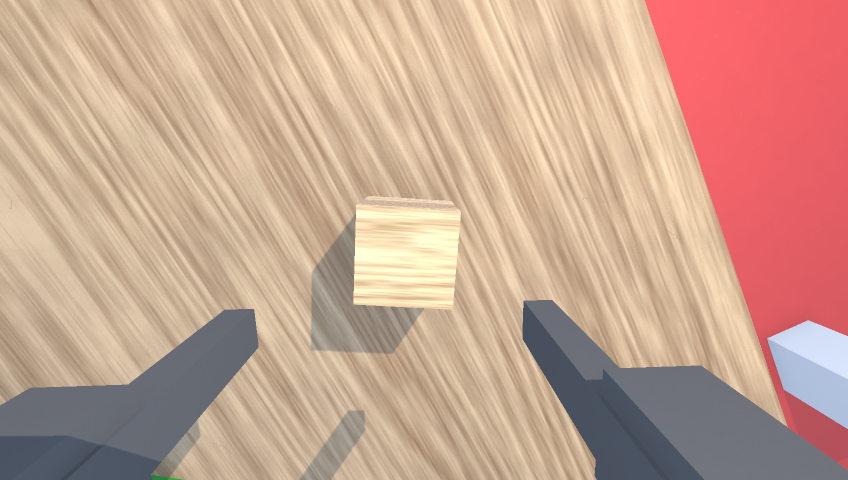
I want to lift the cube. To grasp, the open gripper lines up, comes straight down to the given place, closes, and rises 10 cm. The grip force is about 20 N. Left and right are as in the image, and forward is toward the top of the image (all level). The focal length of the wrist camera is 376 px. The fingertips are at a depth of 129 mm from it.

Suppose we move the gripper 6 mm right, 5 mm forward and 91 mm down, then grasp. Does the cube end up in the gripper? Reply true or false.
true
